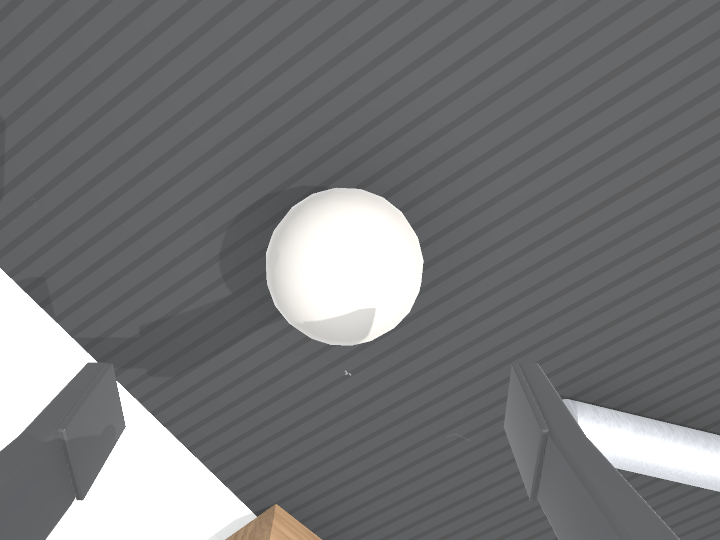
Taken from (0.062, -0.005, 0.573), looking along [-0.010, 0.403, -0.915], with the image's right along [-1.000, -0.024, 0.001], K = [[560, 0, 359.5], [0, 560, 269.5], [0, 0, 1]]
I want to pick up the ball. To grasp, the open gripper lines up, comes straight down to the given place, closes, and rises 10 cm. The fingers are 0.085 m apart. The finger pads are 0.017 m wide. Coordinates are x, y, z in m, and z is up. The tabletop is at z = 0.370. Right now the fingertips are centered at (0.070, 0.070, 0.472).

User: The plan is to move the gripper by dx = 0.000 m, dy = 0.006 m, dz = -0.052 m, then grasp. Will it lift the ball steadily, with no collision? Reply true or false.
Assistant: false
